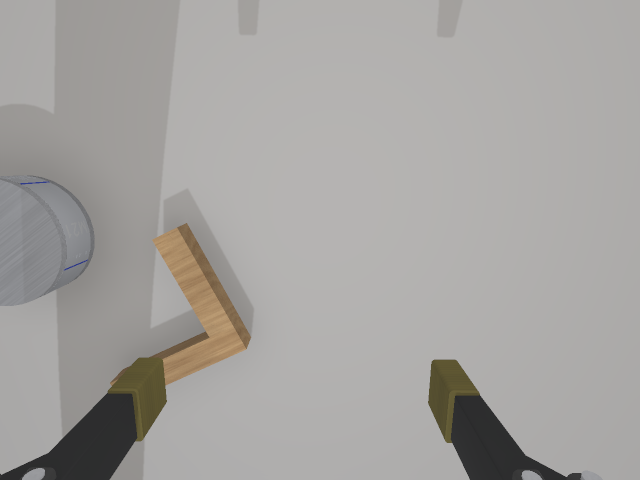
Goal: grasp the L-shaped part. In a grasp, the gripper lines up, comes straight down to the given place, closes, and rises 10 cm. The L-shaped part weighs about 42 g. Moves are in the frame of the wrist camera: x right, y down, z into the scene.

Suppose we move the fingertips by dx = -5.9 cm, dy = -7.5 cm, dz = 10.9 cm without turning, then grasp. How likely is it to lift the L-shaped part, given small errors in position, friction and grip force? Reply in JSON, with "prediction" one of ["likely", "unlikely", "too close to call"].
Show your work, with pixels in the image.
Open fingertips: (148, 216) and (300, 217)
Their height above the table: 0.5 cm
Way in: clear.
The fingers overlap it by 1.3 cm from their tips.
They only catch its edge, so the first finger pushes it aside.
Answer: {"prediction": "unlikely"}
